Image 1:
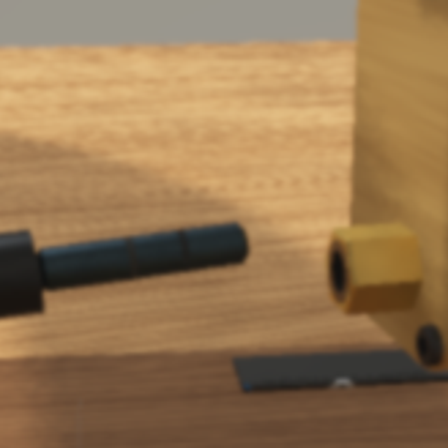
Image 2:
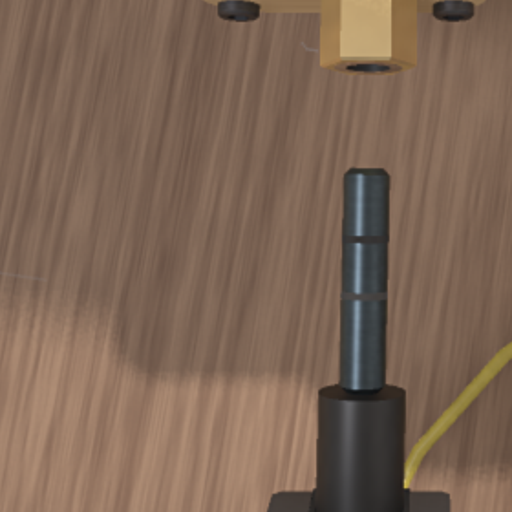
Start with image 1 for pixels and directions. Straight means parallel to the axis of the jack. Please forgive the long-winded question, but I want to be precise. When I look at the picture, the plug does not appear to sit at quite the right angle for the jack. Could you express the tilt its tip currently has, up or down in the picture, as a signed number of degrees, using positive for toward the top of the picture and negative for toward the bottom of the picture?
+4°
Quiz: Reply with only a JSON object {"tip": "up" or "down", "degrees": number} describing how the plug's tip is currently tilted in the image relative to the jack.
{"tip": "up", "degrees": 4}
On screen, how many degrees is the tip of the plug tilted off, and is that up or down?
4°, up
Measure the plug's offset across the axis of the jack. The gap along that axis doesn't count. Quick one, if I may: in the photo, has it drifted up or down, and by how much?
Up, 5.3 mm
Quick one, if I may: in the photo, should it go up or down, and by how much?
Down, 5.3 mm
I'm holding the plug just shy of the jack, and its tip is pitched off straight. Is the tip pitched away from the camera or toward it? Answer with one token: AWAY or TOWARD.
TOWARD
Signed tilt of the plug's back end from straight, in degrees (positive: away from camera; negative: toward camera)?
+2°
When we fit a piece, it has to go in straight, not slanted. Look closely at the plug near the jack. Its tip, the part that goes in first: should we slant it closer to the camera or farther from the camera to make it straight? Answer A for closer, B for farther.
B
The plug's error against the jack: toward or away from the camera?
Toward
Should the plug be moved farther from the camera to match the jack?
Yes
